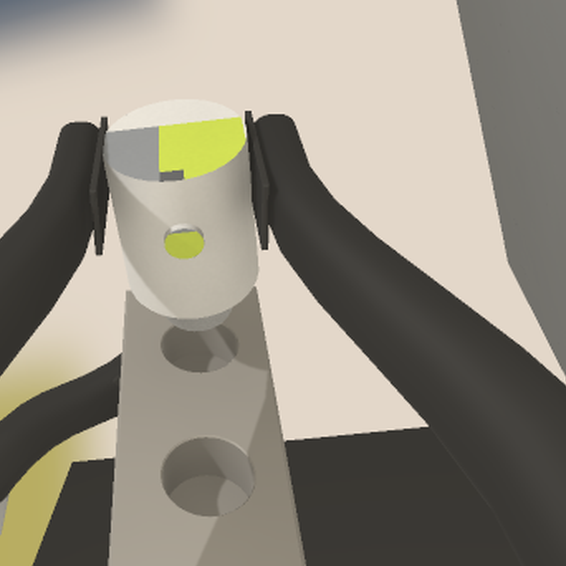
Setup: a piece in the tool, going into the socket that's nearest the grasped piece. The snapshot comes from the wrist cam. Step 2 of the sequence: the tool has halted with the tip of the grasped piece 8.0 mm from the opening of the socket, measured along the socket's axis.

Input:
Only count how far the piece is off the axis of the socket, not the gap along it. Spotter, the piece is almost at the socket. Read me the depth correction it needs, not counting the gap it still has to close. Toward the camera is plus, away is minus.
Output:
+1.8 mm

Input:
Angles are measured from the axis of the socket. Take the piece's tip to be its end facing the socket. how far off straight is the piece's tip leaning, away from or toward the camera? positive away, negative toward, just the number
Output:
+6°
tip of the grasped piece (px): (198, 305)
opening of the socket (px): (199, 343)
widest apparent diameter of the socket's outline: 75 px
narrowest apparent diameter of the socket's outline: 53 px
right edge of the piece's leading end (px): (231, 303)
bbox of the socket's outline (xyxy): [162, 318, 237, 371]
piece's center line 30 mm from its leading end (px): (179, 181)
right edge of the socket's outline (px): (237, 343)
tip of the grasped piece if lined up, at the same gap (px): (198, 311)
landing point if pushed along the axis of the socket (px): (199, 337)
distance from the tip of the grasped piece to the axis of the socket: 1.8 mm
